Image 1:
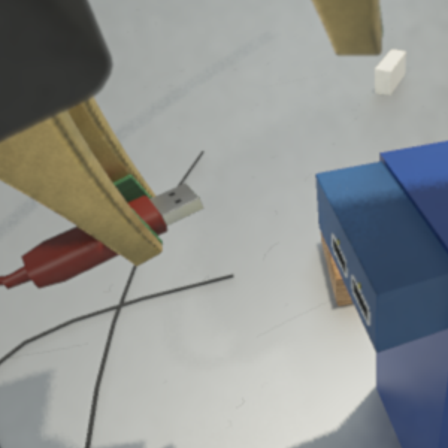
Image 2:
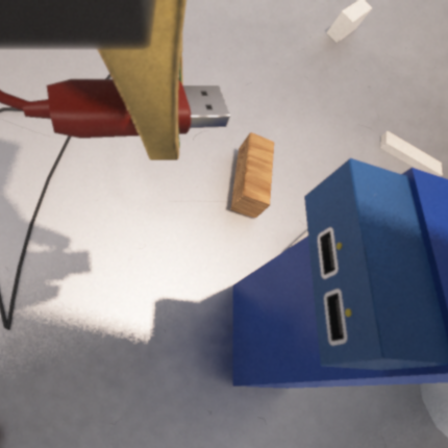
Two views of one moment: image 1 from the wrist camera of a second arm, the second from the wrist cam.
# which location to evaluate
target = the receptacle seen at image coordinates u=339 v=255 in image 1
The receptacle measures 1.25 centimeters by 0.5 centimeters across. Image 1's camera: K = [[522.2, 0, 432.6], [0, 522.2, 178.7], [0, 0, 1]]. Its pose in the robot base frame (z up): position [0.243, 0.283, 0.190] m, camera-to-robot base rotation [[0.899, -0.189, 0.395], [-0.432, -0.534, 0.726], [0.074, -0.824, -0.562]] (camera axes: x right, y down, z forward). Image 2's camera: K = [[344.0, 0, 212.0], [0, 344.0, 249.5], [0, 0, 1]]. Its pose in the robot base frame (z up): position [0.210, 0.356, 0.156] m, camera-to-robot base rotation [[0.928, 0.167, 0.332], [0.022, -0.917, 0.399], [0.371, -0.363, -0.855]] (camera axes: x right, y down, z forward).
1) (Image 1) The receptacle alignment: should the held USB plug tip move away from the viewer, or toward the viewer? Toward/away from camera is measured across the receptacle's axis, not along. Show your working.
Image 1: tip at (195, 195), receptacle at (339, 255)
Image 2: tip at (223, 106), receptacle at (327, 252)
Let g be the gap along the axis, d the offset away from image 1's camera, and s the offset downward in image 1
s ≈ -27.6 mm
In image 1 it looks 39.8 mm out along the axis: 0.98 g + 0.2 d + 0.02 s = 39.8
In image 2 it looks 37.2 mm out along the axis: 0.79 g + 0.56 d + 0.24 s = 37.2
Solving: g = 35.4 mm, d = 28.3 mm
Answer: toward
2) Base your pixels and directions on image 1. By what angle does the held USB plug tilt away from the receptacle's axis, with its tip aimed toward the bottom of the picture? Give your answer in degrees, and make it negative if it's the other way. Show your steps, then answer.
Tip at (195, 195)
30 mm back along its center line: (95, 241)
If it were straight, that would be at (86, 215)
The difference has a component of 28.4 px toward the bottom of the picture
At about 3.39 px/mm, that's 28.4 / 3.39 = 8.4 mm
Its rear end leans asin(8.4 / 30) = 16° that way, so its tip points toward the top of the picture
Answer: -16
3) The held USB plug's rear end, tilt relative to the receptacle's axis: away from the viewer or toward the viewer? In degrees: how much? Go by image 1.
toward, 8°
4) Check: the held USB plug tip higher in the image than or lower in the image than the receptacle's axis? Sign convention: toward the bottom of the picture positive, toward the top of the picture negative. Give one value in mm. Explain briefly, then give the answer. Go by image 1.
Tip at (195, 195), receptacle at (339, 255)
Gap along the axis ≈ 35.5 mm
Pushed straight in, it lands at (305, 174)
Its miss has a component of 85.4 px toward the top of the picture
Scale that way ≈ 3.1 px/mm
Offset = 85.4 / 3.1 = 27.5 mm
Answer: -27.5
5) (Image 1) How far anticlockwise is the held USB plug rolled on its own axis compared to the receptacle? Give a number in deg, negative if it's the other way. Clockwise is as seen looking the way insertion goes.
3
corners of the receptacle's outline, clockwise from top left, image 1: (332, 235), (345, 262), (346, 275), (333, 248)
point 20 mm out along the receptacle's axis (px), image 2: (267, 240)
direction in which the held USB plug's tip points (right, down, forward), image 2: [0.94, -0.15, 0.32]
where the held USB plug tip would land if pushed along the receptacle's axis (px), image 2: (322, 139)
